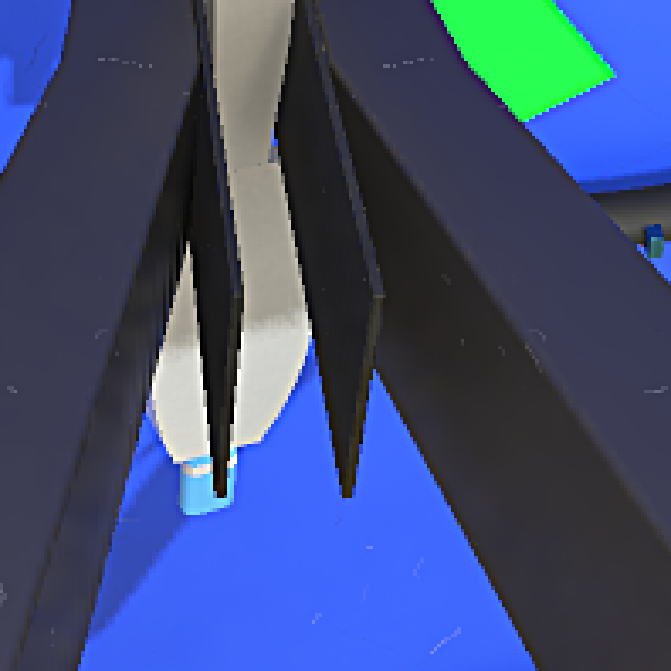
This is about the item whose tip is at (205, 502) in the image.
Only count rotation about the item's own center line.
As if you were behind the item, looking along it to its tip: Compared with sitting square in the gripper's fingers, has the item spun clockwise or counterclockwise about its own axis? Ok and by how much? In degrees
counterclockwise, 20°

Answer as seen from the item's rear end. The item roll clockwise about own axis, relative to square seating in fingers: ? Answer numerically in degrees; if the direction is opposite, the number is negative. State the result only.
-20
